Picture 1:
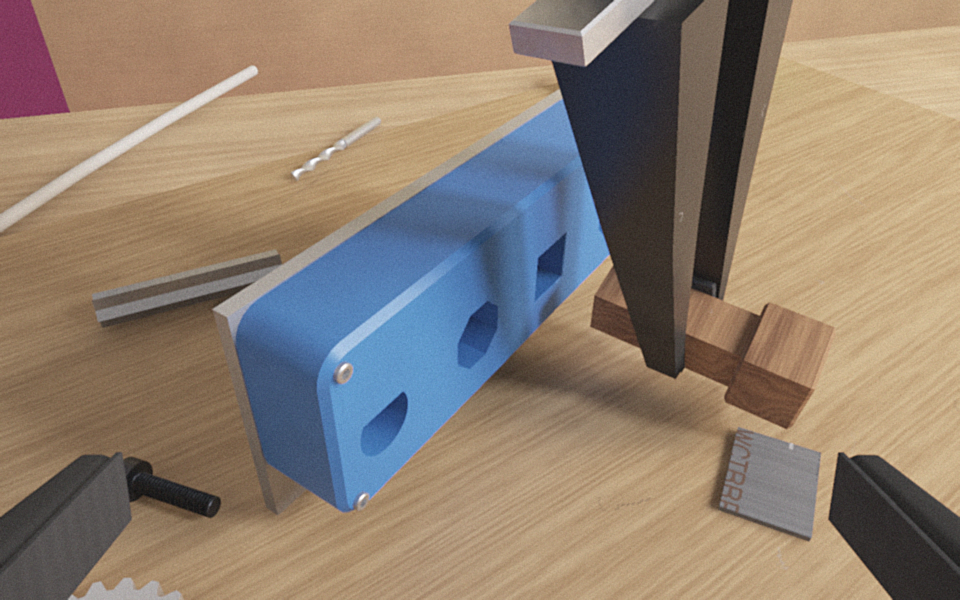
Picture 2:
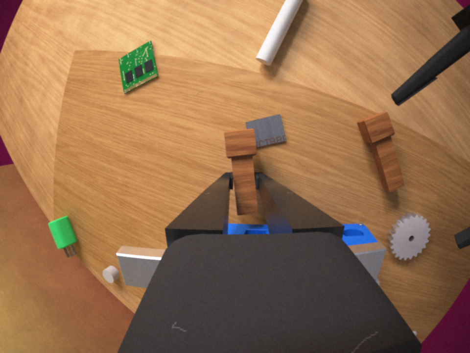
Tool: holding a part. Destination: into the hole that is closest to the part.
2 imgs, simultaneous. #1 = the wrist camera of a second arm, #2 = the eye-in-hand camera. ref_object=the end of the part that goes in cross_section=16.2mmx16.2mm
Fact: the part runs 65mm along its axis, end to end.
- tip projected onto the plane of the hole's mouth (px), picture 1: [560, 276]

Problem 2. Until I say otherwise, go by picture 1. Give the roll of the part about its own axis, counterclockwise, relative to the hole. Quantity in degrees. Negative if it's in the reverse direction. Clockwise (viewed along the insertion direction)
13.5
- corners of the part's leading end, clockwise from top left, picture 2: [237, 211], [256, 209], [258, 213], [237, 215]

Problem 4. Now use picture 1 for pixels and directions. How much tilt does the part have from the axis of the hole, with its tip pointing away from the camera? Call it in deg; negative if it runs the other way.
-6.2

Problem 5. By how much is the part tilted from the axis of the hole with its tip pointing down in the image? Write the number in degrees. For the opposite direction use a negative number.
-0.9
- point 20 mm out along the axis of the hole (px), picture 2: [254, 209]

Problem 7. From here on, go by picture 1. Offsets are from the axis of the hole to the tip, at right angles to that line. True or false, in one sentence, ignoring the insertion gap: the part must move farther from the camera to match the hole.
False, it must not move farther from the camera.
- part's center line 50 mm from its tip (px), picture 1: [762, 359]
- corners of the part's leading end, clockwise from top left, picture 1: [616, 258], [611, 291], [589, 326], [594, 295]
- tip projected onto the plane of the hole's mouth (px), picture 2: [247, 229]

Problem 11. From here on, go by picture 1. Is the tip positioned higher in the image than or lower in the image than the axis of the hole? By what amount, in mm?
lower, 1 mm

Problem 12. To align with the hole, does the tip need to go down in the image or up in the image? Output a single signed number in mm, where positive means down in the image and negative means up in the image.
-1
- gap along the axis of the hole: 15 mm
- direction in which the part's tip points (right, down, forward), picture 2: [0.11, 0.99, 0.06]
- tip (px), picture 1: [603, 293]
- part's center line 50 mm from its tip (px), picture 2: [240, 150]
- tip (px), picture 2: [247, 212]
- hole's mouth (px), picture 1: [550, 267]
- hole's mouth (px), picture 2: [255, 233]

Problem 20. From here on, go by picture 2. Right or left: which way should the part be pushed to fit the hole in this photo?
It should be pushed to the right.

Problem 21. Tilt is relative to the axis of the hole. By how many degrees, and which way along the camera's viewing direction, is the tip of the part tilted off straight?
5.3° toward the camera

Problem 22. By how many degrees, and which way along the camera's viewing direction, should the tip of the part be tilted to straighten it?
5.3° away from the camera
